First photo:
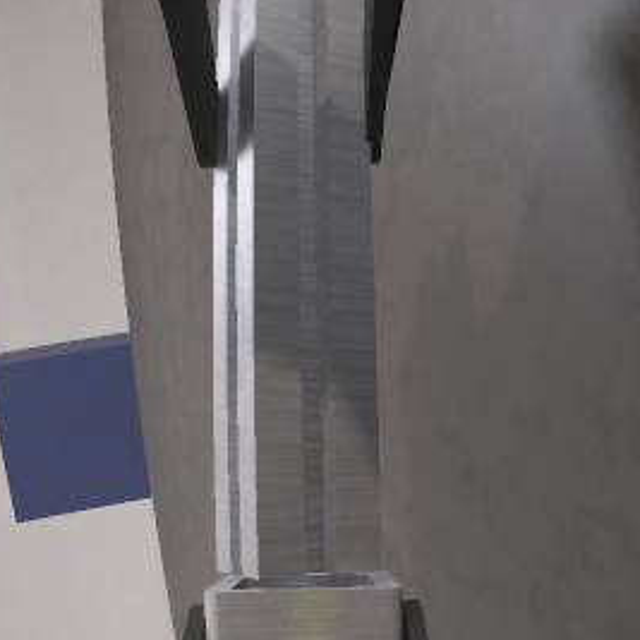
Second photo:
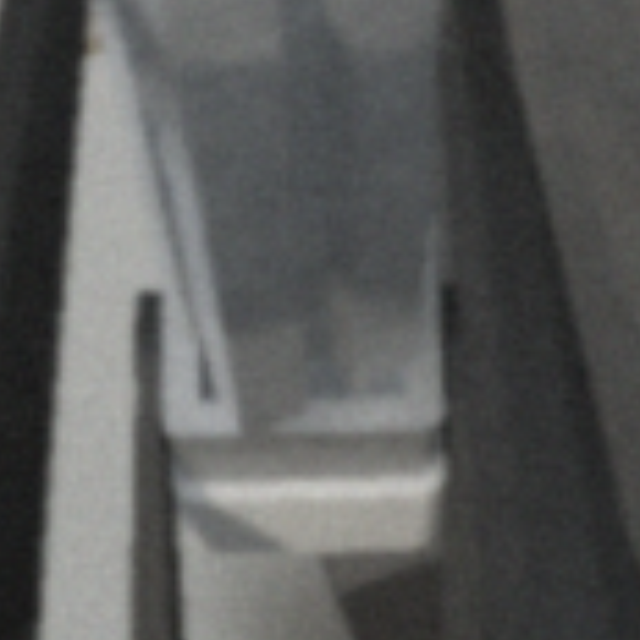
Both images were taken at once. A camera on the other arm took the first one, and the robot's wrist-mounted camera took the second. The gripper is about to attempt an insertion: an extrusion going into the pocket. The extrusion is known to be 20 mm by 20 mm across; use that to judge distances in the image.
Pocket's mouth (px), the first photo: [305, 580]
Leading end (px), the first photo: [296, 571]
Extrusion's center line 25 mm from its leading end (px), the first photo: [292, 413]
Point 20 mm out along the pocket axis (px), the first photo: [302, 457]
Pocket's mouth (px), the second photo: [300, 304]
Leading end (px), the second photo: [288, 323]
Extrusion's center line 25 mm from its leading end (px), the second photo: [280, 235]
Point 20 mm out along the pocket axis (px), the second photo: [295, 235]
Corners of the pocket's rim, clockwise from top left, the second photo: [199, 214], [397, 210], [406, 395], [199, 400]
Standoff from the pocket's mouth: 1.8 mm
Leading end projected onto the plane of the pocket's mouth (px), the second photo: [288, 329]
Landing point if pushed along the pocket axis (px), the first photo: [296, 582]
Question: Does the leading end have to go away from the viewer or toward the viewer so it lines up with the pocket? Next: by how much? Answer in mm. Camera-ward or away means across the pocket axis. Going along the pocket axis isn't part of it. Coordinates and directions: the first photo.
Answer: 2.8 mm away
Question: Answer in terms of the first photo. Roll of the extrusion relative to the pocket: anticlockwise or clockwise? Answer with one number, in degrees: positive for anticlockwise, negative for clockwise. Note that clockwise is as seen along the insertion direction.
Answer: 25
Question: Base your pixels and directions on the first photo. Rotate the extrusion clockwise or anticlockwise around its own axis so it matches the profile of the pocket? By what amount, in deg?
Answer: 25° clockwise
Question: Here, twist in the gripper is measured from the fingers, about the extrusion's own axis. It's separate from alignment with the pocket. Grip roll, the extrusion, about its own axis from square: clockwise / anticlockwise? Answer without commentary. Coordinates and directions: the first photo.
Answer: Anticlockwise
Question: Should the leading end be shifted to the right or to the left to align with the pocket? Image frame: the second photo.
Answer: Right
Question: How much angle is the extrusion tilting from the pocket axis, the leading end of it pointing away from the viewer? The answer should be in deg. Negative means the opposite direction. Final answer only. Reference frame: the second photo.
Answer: 0
